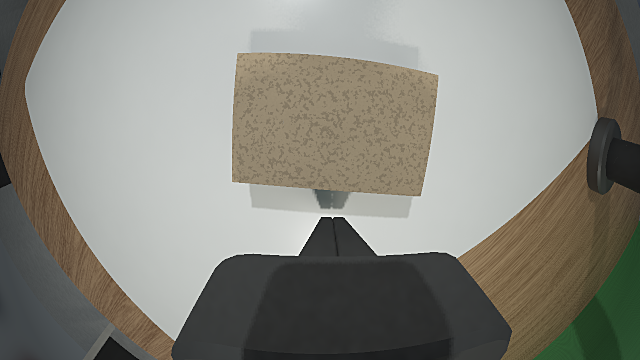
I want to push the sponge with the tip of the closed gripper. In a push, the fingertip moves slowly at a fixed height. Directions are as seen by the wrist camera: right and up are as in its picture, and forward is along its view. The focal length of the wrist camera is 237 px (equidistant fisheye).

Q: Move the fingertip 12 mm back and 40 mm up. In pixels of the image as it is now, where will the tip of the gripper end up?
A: (334, 150)

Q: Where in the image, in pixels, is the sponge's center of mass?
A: (333, 123)

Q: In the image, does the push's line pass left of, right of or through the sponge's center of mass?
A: Through it

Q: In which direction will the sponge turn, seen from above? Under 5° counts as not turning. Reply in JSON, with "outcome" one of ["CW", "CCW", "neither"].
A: {"outcome": "neither"}
